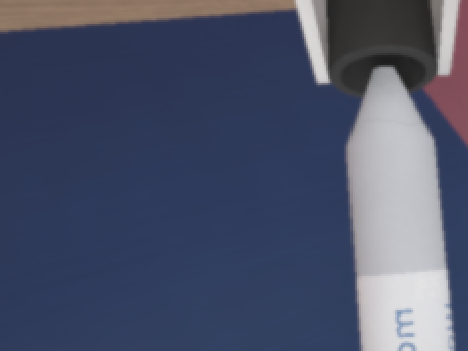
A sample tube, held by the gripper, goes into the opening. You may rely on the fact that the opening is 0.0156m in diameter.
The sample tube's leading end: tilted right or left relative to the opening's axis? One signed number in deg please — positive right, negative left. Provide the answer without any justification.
0

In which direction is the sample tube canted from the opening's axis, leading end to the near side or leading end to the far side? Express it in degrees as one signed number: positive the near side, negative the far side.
14

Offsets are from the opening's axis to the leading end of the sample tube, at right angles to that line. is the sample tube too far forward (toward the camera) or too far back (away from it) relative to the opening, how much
too far forward, 3.3 mm
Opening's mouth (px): (383, 75)
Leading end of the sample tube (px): (383, 69)
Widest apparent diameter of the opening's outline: 87 px
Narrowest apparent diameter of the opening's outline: 42 px
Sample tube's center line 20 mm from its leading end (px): (393, 183)
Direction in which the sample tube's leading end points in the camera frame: [-0.08, -0.98, 0.18]
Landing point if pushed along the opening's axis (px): (383, 66)
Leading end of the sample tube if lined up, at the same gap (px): (383, 78)
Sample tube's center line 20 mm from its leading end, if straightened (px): (392, 176)
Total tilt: 14°
